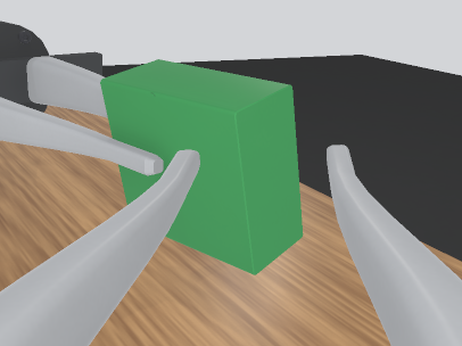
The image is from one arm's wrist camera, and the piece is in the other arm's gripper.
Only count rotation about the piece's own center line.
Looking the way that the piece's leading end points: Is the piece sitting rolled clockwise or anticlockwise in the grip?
clockwise
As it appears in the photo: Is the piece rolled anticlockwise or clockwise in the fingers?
anticlockwise
